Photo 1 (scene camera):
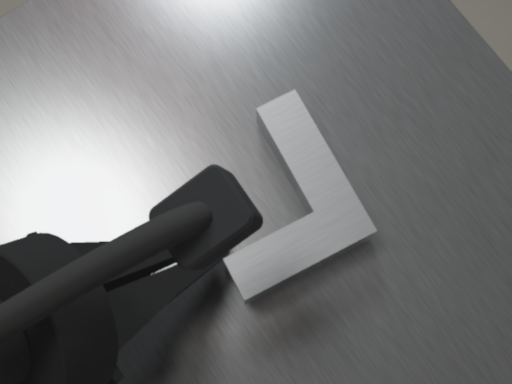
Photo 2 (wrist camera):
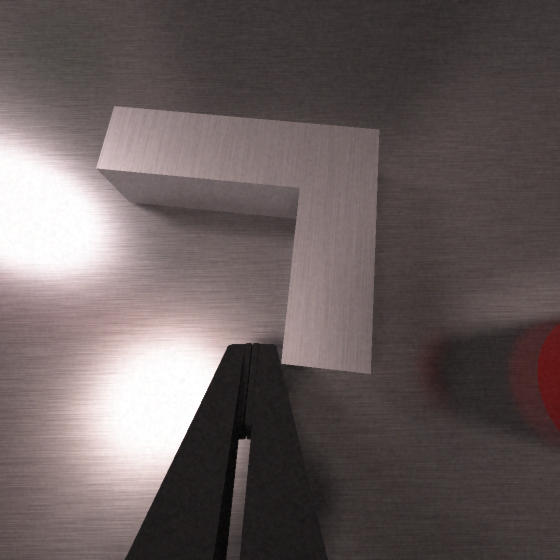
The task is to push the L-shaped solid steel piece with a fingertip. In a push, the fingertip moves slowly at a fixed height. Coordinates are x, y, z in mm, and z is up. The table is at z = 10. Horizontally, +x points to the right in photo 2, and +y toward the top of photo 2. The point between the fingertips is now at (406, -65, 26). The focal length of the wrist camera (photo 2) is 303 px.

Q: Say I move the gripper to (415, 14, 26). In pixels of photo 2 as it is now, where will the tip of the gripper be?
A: (279, 151)

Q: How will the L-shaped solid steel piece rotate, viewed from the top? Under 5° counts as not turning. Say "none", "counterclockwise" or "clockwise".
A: none

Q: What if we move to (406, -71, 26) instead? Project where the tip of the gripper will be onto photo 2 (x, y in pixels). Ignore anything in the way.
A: (252, 368)
